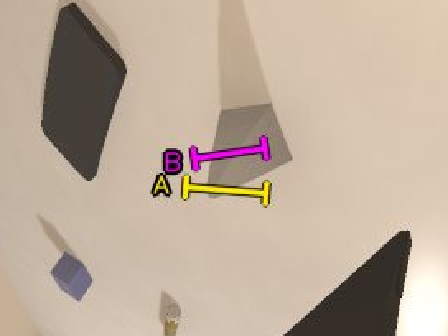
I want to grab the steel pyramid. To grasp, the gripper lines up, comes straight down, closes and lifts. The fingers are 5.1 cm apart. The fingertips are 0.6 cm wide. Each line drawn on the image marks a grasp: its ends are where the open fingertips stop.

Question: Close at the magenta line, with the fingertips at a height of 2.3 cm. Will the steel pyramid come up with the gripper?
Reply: Yes.
